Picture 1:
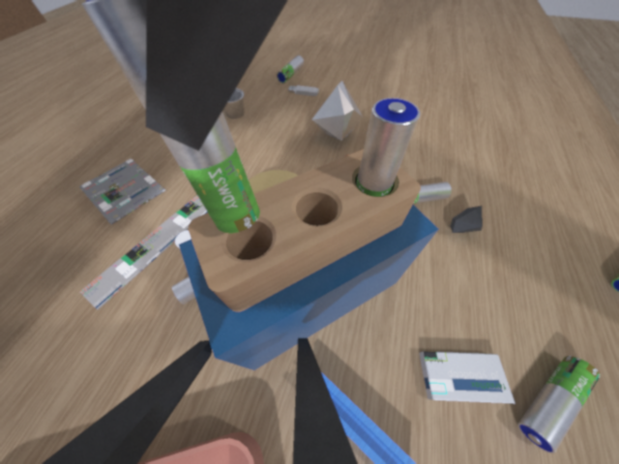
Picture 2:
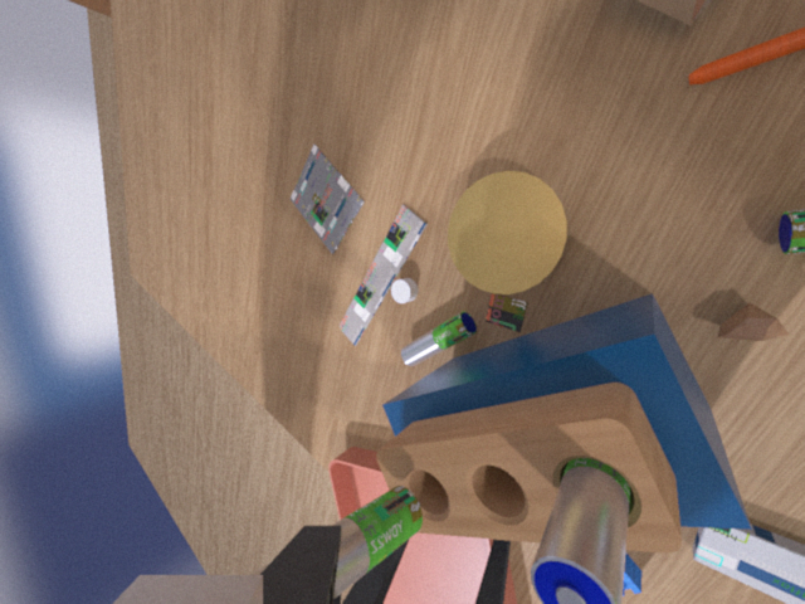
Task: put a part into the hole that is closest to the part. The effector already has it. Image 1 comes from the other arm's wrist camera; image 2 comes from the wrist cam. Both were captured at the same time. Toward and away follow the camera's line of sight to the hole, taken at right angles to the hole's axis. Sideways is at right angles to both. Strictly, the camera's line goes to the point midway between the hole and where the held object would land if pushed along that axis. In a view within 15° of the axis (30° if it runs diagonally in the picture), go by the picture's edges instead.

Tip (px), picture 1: (238, 216)
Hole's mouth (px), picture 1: (248, 237)
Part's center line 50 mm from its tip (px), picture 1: (169, 75)
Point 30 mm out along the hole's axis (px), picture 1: (229, 190)
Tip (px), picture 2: (406, 508)
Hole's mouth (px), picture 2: (425, 494)
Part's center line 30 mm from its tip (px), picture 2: (348, 548)
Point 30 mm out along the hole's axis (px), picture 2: (382, 546)
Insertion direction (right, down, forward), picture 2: [0.59, -0.18, 0.79]
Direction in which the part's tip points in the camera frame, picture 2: [0.67, 0.00, 0.74]
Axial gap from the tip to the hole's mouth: 12.7 mm
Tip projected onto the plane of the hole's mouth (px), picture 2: (422, 489)
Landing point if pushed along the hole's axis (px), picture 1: (245, 233)
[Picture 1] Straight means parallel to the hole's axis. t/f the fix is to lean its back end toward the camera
true
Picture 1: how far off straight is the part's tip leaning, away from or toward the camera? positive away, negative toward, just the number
-11°
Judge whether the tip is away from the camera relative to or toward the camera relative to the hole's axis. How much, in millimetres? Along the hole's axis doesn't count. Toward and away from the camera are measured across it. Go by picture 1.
Away, 2.4 mm
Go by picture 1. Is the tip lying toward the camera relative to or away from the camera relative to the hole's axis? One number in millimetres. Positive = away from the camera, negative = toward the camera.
2.4
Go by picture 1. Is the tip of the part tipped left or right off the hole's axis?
Right
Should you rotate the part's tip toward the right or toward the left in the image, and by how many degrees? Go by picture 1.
Toward the left, 2°
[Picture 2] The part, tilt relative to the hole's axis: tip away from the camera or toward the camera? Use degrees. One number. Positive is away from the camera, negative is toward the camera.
5
